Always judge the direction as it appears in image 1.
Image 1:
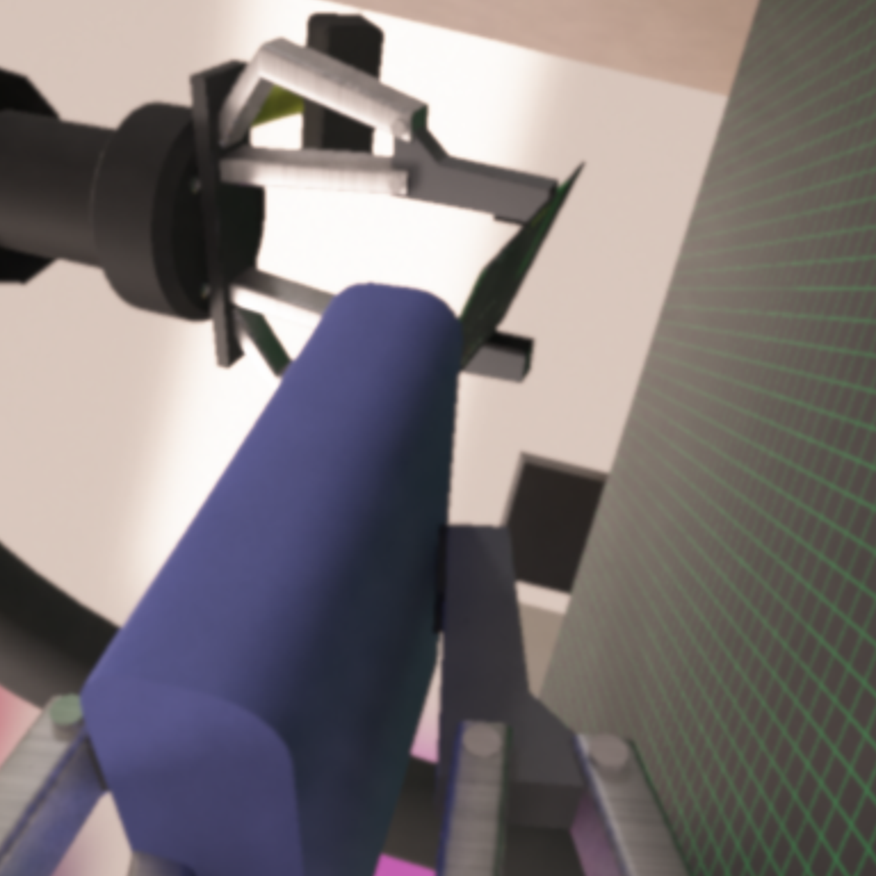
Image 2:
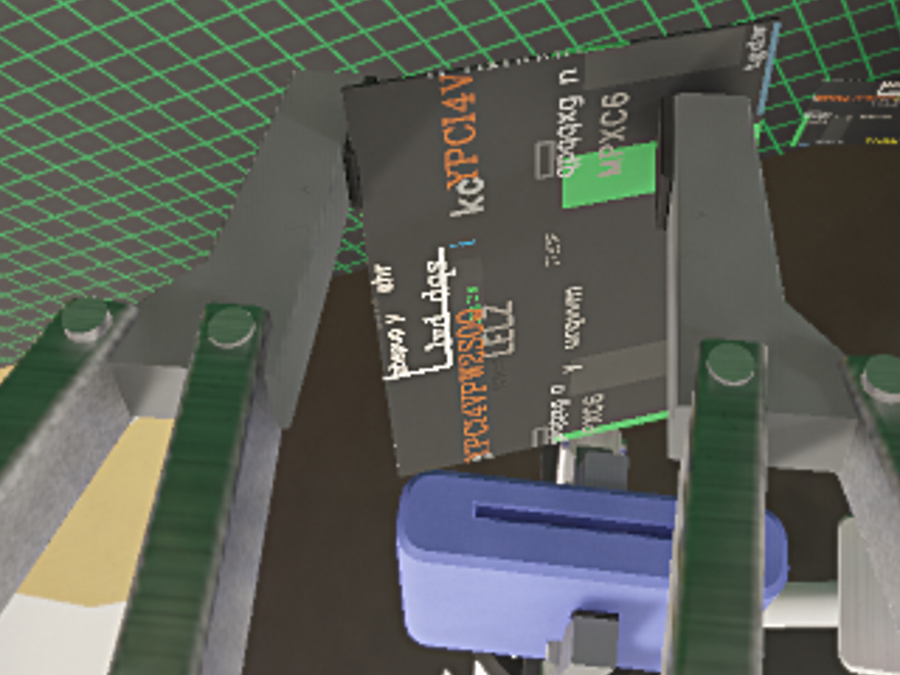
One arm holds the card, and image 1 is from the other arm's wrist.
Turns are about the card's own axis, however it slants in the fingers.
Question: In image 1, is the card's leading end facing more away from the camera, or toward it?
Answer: Toward
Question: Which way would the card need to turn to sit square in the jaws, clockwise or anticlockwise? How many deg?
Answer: 19 degrees anticlockwise
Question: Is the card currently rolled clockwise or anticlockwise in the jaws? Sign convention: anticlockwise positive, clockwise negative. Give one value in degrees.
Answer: -19
